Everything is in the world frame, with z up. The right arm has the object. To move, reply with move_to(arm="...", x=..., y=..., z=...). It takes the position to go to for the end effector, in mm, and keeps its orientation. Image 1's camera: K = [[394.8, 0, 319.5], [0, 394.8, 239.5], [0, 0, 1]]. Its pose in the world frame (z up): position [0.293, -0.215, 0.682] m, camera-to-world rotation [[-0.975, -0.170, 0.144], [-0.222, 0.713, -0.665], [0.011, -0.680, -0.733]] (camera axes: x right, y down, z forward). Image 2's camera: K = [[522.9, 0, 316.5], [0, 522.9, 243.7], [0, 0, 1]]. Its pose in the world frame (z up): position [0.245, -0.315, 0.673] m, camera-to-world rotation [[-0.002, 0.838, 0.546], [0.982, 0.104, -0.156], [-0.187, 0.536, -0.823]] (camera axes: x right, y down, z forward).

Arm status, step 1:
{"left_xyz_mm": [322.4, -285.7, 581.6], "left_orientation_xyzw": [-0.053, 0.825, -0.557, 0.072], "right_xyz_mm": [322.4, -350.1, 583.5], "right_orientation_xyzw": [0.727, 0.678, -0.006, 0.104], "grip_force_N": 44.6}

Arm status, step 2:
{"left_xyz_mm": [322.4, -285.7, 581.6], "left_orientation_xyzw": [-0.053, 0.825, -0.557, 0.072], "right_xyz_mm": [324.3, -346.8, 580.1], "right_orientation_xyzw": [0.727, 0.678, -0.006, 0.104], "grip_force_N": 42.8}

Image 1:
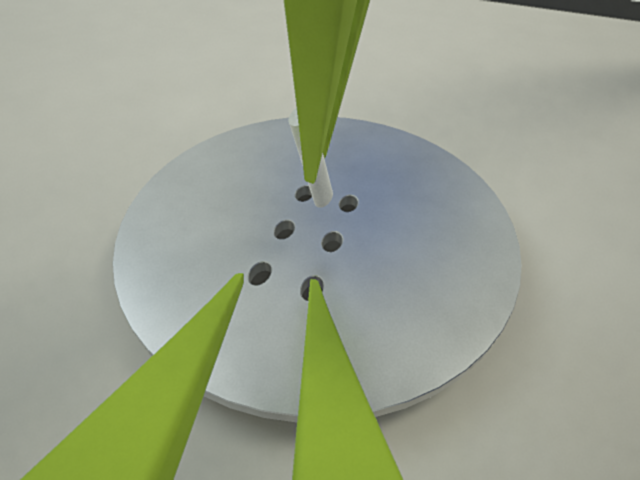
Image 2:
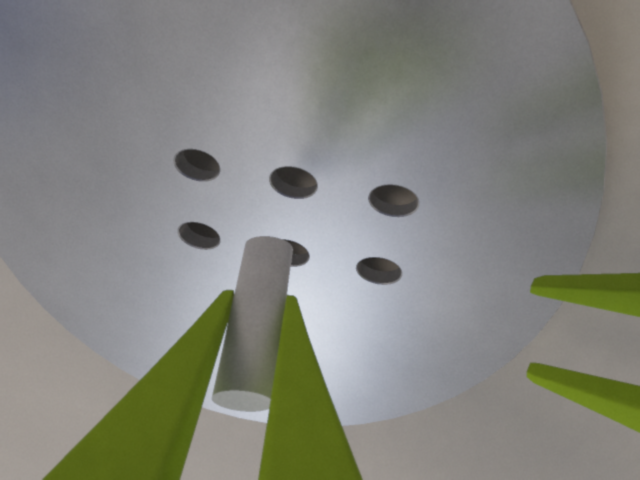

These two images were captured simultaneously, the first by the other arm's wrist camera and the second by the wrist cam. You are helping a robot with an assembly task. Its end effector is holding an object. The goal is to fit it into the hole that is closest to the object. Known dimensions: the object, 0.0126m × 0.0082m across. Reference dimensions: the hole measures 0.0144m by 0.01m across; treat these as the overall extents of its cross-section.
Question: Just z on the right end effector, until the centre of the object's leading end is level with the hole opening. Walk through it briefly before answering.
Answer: Now at [324.3, -346.8, 580.1]
Move by [0.0, 0.0, -28.2]
x: 324.3 + 0.0 = 324.3
y: -346.8 + 0.0 = -346.8
z: 580.1 - 28.2 = 551.9
So: move_to(arm="right", x=324.3, y=-346.8, z=551.9)
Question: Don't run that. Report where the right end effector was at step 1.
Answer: [322.4, -350.1, 583.5]
